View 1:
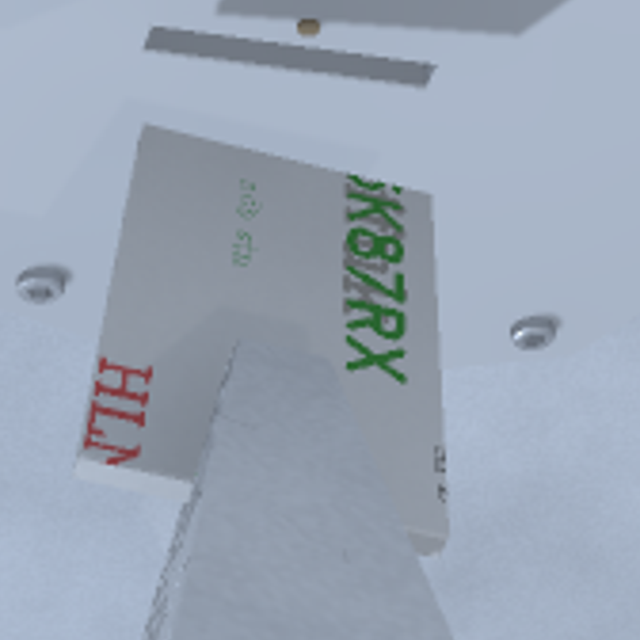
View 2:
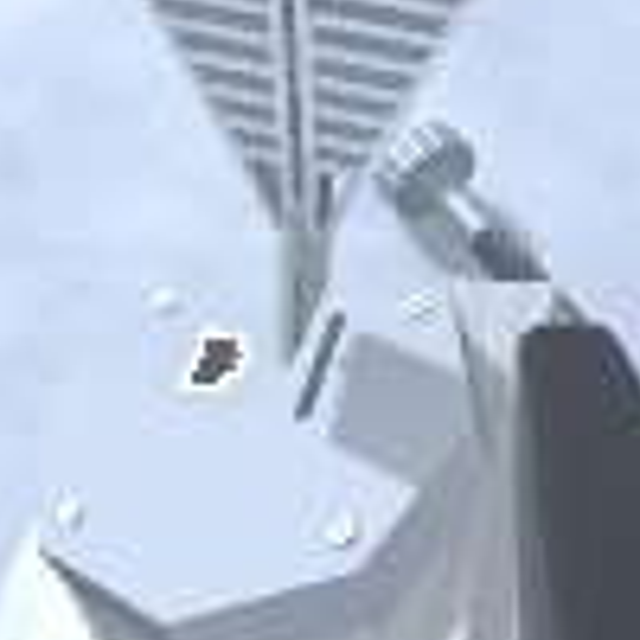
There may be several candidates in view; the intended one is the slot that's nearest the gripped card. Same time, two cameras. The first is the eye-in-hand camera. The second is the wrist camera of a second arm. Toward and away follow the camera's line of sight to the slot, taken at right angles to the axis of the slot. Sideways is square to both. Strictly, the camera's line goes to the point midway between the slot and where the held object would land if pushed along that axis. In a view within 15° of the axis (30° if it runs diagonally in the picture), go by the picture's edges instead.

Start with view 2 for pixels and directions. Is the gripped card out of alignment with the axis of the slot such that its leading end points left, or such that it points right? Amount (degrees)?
Left, 18.3°

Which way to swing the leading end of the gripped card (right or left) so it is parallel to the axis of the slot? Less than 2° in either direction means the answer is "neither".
Right

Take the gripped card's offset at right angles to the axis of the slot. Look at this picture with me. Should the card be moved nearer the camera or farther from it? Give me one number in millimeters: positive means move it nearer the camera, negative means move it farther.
+0.8 mm

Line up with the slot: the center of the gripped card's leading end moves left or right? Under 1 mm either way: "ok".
ok

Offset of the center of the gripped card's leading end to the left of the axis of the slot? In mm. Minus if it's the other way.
-0.6
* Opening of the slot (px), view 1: (293, 58)
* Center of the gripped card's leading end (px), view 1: (285, 167)
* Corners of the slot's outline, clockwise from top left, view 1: (153, 27), (438, 66), (426, 88), (144, 51)
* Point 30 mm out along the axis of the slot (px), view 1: (306, 409)
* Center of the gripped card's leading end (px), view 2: (305, 323)
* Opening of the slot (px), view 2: (320, 363)
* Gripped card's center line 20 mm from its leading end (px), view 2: (305, 243)
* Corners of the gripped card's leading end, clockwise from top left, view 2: (320, 280), (330, 283), (289, 369), (278, 366)
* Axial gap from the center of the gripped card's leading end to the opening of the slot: 10.6 mm
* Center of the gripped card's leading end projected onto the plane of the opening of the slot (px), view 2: (322, 359)
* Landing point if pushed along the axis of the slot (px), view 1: (282, 57)

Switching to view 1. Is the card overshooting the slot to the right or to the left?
left

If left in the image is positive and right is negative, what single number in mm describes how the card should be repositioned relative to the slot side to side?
-1.0 mm
